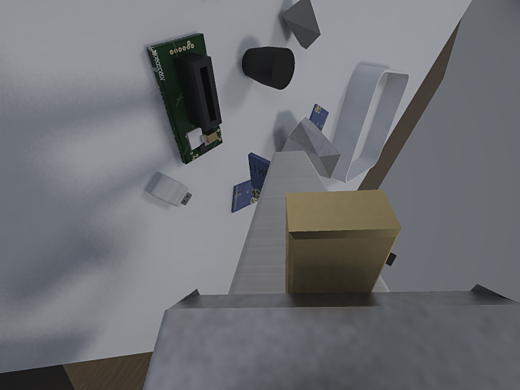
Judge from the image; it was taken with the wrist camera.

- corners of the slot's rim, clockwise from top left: (200,68), (206,66), (216,119), (210,122)
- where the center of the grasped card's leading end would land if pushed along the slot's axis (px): (203,150)
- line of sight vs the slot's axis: 42°
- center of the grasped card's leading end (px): (251,175)
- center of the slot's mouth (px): (208,96)
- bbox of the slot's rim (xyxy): [200, 66, 216, 122]
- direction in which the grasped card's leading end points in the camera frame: [-0.74, -0.43, 0.53]
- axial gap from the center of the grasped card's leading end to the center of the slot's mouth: 34.3 mm
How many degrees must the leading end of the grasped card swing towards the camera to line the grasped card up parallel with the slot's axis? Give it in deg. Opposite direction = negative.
1
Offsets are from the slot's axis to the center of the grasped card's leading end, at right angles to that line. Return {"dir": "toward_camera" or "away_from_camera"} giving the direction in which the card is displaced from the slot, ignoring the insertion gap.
{"dir": "away_from_camera"}
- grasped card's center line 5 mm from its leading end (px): (259,179)
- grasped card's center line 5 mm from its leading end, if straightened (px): (260,179)
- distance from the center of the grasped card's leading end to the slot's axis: 27.2 mm
